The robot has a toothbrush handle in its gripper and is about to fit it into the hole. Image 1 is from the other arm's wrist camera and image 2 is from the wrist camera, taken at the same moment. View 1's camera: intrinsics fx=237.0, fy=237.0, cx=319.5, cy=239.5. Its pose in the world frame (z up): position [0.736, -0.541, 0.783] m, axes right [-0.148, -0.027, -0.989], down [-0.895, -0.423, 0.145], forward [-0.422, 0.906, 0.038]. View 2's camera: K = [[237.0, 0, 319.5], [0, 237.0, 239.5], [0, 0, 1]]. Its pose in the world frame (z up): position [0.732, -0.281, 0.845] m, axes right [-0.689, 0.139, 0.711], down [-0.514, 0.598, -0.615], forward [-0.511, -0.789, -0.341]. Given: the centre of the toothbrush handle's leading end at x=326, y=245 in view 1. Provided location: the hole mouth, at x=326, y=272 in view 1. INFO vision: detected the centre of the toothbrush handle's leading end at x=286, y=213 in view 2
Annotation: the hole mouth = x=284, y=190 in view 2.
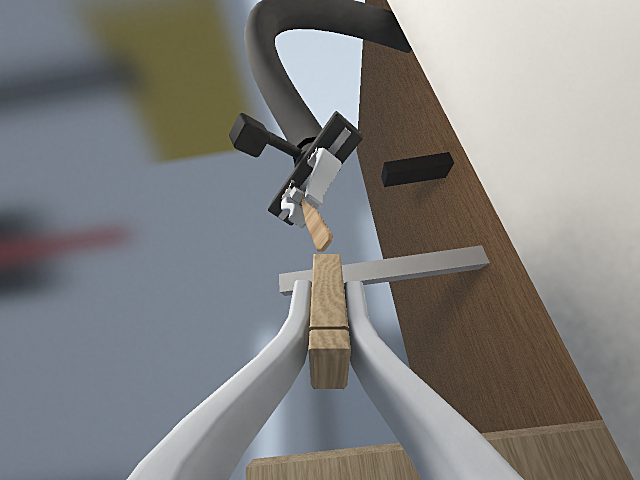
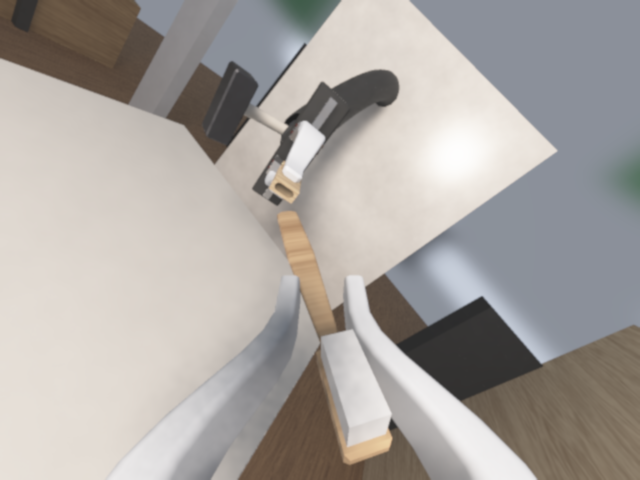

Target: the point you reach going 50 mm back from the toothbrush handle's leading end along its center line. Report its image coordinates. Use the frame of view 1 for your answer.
x=312, y=218
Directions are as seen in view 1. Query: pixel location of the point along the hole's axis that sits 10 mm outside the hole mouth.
x=326, y=258
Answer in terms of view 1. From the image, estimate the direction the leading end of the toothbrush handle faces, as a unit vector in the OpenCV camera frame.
[0.19, 0.39, -0.90]
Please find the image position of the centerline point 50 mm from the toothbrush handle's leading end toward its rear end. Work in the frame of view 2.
x=300, y=253
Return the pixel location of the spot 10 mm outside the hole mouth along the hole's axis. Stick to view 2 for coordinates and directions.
x=282, y=195
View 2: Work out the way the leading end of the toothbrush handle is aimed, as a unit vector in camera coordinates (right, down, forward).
[-0.26, -0.49, 0.83]
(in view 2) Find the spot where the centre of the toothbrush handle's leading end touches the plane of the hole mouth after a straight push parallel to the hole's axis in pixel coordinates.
x=290, y=195
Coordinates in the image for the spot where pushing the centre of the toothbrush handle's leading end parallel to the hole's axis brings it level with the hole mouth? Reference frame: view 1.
x=327, y=282
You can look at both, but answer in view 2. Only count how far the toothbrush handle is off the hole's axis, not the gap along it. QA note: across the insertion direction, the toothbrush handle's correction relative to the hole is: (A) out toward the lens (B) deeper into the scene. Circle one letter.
A
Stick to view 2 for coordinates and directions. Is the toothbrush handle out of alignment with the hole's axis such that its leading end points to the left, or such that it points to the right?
left
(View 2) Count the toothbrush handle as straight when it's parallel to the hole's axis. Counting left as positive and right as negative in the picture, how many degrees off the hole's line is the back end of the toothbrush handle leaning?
-13°
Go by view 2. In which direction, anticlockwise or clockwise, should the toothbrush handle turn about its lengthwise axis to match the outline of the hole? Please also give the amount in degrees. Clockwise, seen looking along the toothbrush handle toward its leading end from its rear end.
clockwise, 38°
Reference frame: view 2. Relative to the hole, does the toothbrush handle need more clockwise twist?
Yes.
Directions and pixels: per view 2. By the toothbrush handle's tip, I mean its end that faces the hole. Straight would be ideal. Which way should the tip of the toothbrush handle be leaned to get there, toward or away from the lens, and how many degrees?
Toward the lens, 8°
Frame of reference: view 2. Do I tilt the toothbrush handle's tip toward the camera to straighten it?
Yes.
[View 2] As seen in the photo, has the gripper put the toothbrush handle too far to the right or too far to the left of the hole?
It has put it too far to the right.
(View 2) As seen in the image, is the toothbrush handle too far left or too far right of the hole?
Too far right
